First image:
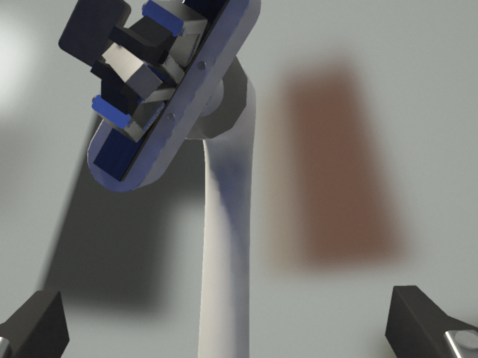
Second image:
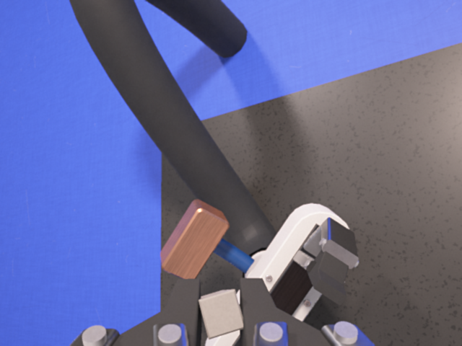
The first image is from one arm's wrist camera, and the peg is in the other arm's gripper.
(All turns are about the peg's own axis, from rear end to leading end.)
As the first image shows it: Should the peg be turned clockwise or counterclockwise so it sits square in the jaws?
counterclockwise
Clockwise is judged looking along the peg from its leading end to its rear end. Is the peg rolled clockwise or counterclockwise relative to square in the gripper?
clockwise
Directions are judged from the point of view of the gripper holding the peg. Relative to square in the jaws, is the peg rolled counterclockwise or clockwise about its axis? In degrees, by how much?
15 degrees counterclockwise
